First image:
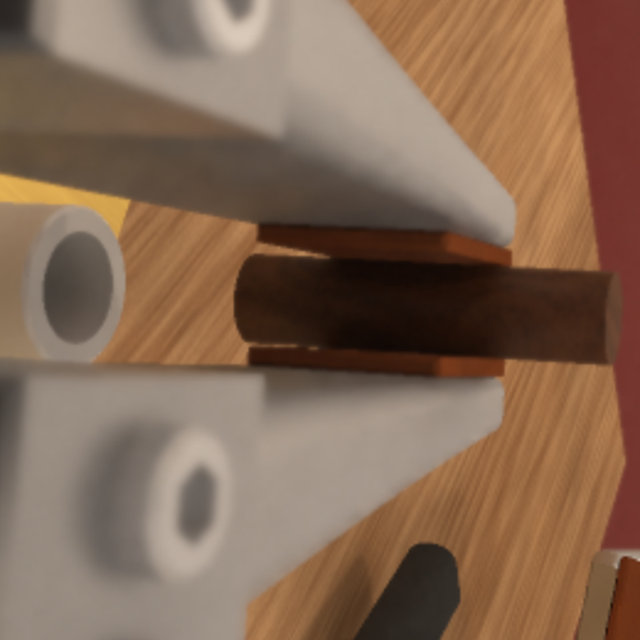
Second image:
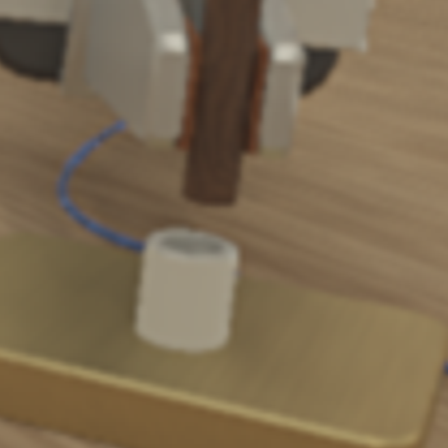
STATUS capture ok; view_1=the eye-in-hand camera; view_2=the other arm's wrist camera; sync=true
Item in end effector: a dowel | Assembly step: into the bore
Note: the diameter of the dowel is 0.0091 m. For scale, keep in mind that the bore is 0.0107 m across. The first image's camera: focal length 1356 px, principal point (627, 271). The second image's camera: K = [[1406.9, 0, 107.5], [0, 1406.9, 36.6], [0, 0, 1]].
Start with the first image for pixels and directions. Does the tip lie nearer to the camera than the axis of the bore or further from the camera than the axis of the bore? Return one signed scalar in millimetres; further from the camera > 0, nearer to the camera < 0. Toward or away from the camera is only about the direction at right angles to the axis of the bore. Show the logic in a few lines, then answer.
The first image: tip at (254, 298), bore at (79, 287)
The second image: tip at (209, 197), bore at (192, 244)
Let g be the gap along the axis, d the offset away from the first image's camera, and s the offset downward in the first image
s ≈ 0.1 mm
In the first image it looks 16.4 mm out along the axis: 0.82 g + 0.57 d = 16.4
In the second image it looks 7.8 mm out along the axis: 0.95 g - 0.3 d - 0.05 s = 7.8
Solving: g = 11.9 mm, d = 11.7 mm
=> 11.7
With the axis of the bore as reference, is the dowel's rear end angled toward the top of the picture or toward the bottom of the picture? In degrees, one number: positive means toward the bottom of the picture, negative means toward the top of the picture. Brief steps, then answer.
Tip at (254, 298)
30 mm back along its center line: (542, 314)
If it were straight, that would be at (538, 313)
The difference has a component of 0.6 px toward the bottom of the picture
At about 10.33 px/mm, that's 0.6 / 10.33 = 0.1 mm
Its rear end leans asin(0.1 / 30) = 0° that way
=> 0
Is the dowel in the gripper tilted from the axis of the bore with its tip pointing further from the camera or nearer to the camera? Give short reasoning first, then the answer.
Tip at (254, 298)
30 mm back along its center line: (542, 314)
If it were straight, that would be at (538, 313)
The difference has a component of 5.0 px further from the camera
At about 2.93 px/mm, that's 5.0 / 2.93 = 1.7 mm
Its rear end leans asin(1.7 / 30) = 3° that way, so its tip points nearer to the camera
=> Nearer
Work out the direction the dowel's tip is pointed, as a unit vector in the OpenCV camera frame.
[-0.98, -0.05, 0.17]
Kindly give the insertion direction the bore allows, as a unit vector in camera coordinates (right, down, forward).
[-0.97, -0.04, 0.22]
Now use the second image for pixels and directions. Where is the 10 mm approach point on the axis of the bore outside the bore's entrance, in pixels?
(198, 188)
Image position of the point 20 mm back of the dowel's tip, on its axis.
(224, 77)
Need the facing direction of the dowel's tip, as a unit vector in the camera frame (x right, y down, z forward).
[-0.10, 0.97, 0.22]
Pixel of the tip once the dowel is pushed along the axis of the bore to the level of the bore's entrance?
(200, 267)
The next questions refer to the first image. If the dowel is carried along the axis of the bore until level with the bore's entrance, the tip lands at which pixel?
(149, 292)
